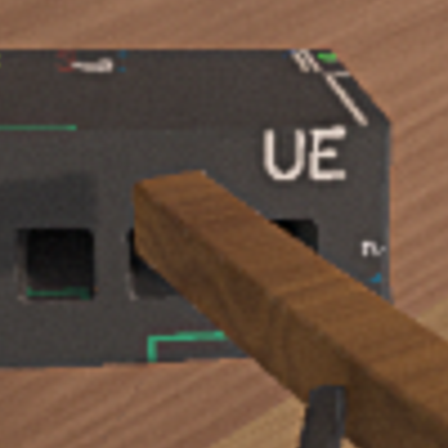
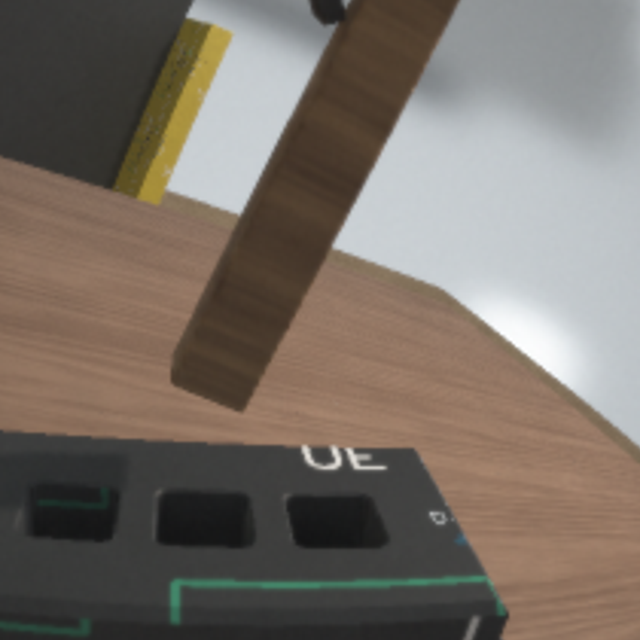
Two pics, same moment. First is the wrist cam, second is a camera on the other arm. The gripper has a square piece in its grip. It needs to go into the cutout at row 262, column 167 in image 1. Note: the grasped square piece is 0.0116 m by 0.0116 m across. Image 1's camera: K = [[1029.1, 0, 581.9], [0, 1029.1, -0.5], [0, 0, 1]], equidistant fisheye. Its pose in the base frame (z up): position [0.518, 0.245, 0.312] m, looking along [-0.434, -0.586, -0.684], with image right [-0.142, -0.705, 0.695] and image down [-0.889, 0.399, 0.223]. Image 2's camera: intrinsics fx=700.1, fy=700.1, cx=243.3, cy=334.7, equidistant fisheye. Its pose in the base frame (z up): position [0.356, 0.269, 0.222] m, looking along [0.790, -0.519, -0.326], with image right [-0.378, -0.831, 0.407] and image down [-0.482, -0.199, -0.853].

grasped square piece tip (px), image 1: x=169, y=212
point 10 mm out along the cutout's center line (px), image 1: x=171, y=289
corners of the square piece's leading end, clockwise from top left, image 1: x=132, y=182, x=202, y=169, x=204, y=240, x=136, y=255
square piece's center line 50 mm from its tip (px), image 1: x=361, y=365
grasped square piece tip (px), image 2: x=206, y=382
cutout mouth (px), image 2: x=203, y=516
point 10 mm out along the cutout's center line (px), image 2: x=208, y=455
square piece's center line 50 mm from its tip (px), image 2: x=364, y=75
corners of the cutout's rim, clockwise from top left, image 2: x=157, y=488, x=246, y=492, x=254, y=546, x=154, y=543
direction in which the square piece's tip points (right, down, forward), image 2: [-0.44, 0.85, 0.29]
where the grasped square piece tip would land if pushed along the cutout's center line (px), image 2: x=201, y=462
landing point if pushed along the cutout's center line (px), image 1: x=163, y=178
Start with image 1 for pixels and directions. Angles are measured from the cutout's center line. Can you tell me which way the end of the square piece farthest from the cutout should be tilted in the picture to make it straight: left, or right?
Left
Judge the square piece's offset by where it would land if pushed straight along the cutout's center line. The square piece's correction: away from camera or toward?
Away from the camera.
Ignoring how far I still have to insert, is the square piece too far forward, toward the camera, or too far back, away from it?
It's too far forward.
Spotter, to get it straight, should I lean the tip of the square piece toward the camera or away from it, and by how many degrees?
Away from the camera, 2°
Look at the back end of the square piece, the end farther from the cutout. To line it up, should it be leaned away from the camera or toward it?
Toward it
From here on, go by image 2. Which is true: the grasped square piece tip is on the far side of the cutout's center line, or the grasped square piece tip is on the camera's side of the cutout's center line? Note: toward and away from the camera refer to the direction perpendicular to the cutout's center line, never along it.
far side
